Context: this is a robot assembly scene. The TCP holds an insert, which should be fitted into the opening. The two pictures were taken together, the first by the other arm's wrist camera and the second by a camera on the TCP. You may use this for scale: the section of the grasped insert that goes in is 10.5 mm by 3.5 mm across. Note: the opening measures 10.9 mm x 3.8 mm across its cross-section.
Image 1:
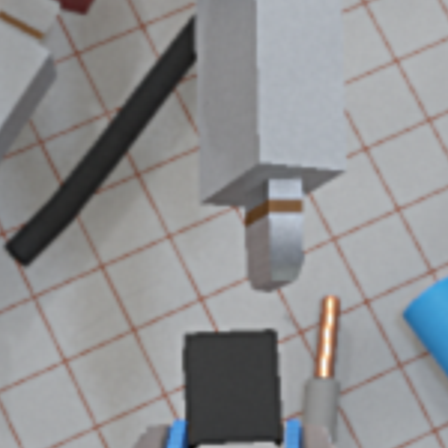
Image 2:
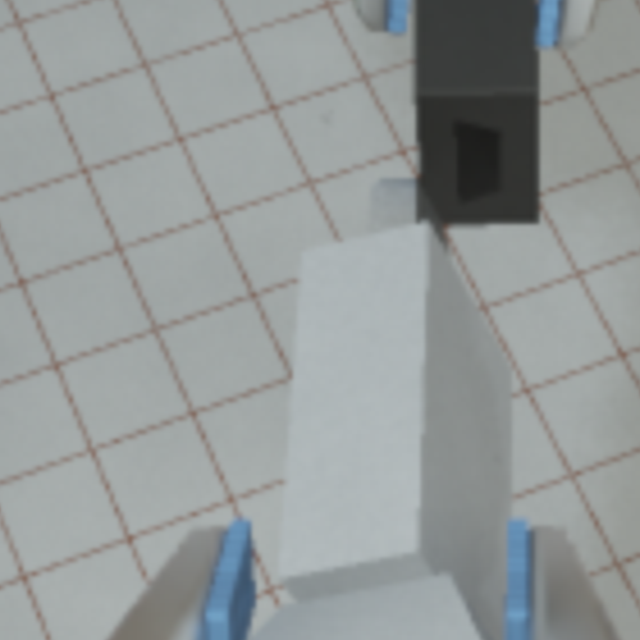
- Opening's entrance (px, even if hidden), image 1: [227, 345]
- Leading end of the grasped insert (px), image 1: [272, 285]
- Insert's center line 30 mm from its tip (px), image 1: [266, 36]
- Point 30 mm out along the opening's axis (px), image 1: [213, 100]
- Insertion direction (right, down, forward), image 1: [0.07, 0.99, -0.13]
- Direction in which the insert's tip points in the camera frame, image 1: [0.03, 1.00, -0.09]
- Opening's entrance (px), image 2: [479, 162]
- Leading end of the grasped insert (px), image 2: [414, 205]
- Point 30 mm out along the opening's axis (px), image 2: [488, 449]
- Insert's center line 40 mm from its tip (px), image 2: [399, 606]
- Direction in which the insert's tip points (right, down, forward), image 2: [0.00, -0.82, 0.58]
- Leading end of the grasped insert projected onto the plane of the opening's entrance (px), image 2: [413, 147]
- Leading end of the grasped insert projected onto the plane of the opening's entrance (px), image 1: [275, 339]

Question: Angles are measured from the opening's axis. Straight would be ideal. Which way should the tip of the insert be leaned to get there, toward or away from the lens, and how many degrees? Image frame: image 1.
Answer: Toward the lens, 2°

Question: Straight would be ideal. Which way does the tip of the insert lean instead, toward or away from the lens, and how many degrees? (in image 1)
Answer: Away from the lens, 2°

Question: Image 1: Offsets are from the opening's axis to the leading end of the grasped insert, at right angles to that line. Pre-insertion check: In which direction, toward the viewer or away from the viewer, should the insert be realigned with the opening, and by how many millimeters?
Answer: Away from the viewer, 1.8 mm

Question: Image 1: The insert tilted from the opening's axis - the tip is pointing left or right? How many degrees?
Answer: Left, 2 degrees

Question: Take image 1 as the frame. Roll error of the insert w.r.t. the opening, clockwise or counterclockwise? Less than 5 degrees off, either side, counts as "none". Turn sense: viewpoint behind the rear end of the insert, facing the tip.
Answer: Counterclockwise

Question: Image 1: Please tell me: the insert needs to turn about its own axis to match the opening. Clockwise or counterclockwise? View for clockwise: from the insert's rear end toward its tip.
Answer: Clockwise
